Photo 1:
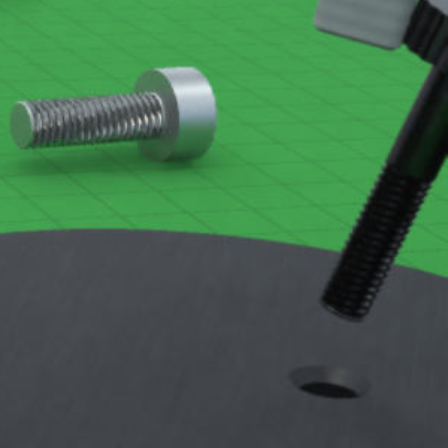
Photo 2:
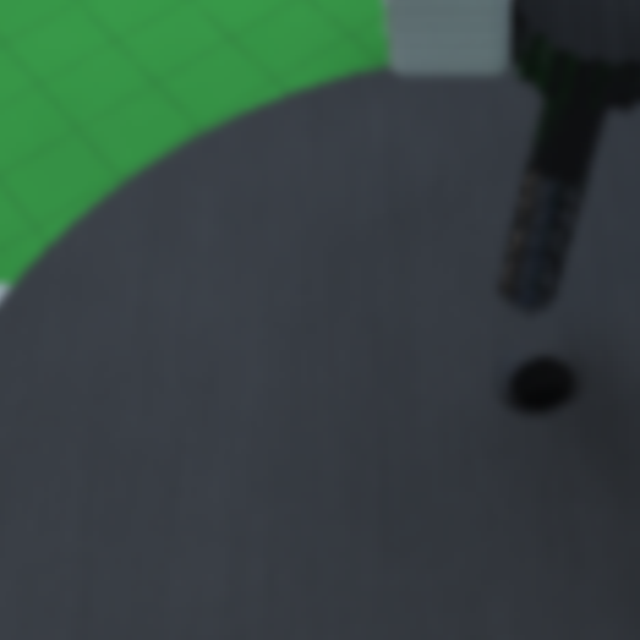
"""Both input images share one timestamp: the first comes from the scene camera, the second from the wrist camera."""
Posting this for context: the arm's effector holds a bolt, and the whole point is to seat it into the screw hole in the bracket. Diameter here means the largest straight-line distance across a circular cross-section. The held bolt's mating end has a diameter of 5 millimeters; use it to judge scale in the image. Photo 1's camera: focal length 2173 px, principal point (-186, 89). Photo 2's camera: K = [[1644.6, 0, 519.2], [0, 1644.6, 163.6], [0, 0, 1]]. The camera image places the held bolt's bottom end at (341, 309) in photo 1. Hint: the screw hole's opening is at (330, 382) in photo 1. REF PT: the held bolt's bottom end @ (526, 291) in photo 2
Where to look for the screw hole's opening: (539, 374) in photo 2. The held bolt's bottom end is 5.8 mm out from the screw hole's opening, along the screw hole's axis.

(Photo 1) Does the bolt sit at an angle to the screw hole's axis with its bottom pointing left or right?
left
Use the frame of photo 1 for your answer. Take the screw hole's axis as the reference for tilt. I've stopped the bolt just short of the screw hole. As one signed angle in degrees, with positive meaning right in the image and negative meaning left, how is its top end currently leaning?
18°
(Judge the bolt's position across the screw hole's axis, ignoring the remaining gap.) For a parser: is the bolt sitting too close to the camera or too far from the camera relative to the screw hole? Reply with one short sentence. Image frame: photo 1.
It is too far from the camera.
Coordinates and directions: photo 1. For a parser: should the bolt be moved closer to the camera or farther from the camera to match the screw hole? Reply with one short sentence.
It should be moved closer to the camera.
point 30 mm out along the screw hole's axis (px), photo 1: (365, 72)
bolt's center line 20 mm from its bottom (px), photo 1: (432, 124)
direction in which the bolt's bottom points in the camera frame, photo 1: [-0.34, 0.88, 0.33]
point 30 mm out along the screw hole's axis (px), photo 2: (475, 120)
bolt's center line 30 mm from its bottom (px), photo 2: (599, 11)
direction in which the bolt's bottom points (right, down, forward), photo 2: [-0.16, 0.69, 0.71]
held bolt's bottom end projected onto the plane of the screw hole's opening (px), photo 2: (537, 334)
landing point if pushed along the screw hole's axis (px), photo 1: (334, 366)
